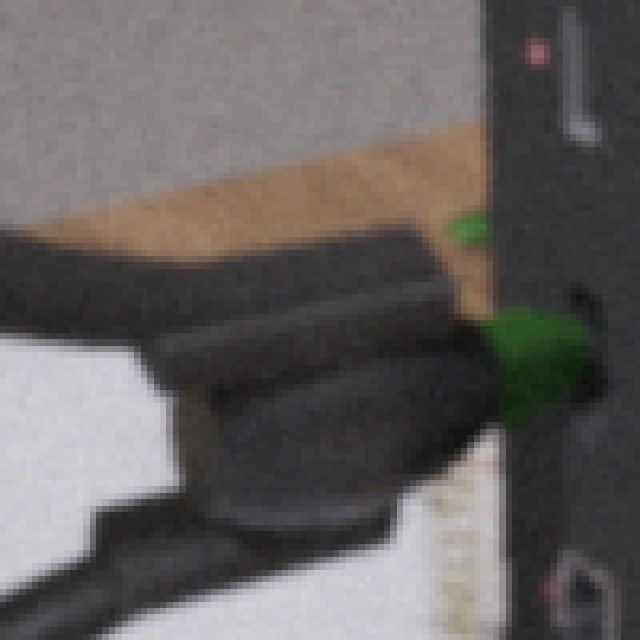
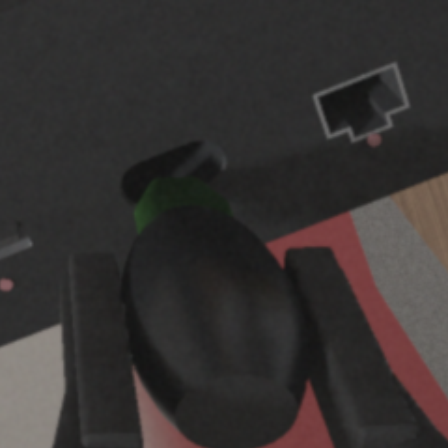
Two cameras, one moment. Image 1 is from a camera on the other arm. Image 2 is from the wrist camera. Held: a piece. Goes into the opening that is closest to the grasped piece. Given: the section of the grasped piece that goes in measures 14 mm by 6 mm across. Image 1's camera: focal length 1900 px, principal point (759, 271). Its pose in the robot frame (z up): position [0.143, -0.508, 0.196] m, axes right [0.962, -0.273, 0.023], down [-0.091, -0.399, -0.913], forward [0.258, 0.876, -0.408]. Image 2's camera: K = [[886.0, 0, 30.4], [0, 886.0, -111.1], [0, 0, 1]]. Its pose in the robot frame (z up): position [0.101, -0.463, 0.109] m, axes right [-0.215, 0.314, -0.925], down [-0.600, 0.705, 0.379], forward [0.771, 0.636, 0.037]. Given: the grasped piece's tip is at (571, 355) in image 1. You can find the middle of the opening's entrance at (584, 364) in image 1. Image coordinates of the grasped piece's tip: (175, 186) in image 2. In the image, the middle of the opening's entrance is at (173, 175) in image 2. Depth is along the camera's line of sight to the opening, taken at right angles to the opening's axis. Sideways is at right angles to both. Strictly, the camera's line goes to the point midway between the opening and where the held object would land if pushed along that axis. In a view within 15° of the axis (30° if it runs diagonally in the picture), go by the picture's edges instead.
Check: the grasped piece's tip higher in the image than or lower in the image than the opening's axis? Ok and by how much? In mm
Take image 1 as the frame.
Higher, 1.2 mm
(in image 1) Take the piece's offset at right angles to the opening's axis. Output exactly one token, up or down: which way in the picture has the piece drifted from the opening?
up
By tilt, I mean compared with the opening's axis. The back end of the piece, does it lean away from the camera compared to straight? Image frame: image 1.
No
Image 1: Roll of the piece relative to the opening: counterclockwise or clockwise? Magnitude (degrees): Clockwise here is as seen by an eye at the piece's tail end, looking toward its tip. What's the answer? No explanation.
Clockwise, 20.3°
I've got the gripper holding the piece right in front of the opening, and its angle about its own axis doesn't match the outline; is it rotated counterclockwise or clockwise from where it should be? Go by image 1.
It's rotated 20.3° clockwise from where it should be.
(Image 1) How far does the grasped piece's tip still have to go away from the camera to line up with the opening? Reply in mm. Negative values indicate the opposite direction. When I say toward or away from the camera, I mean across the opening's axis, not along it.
-1.4
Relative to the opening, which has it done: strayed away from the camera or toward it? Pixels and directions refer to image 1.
away
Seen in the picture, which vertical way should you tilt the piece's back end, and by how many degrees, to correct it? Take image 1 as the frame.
Down, 3.2°
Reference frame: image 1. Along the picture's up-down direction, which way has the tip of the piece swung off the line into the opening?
Downward
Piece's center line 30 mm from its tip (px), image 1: (294, 421)
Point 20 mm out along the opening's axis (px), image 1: (405, 420)
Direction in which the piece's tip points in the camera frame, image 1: [0.78, -0.17, 0.60]
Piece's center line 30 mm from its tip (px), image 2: (217, 344)
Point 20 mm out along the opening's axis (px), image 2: (209, 267)
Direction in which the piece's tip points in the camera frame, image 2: [-0.01, -0.31, 0.95]
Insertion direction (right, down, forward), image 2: [-0.08, -0.29, 0.95]
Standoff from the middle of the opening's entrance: 0.4 mm
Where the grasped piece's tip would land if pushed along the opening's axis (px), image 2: (175, 185)
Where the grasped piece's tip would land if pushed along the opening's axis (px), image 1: (574, 354)
